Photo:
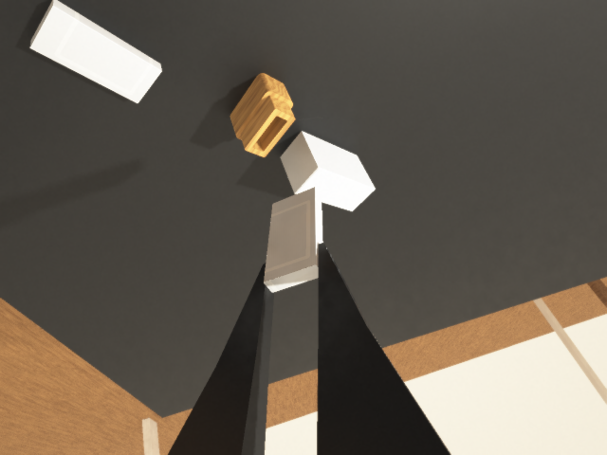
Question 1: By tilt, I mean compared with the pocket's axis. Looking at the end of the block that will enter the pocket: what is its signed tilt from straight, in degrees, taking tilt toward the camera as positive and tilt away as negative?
-16°
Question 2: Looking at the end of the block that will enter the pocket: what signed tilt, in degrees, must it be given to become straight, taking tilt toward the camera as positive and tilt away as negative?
16°
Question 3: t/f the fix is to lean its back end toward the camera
false
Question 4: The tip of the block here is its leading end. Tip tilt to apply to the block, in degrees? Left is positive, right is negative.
+14°
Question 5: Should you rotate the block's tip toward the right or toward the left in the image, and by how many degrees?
Toward the left, 14°
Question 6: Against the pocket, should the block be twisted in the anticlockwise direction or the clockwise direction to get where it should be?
anticlockwise
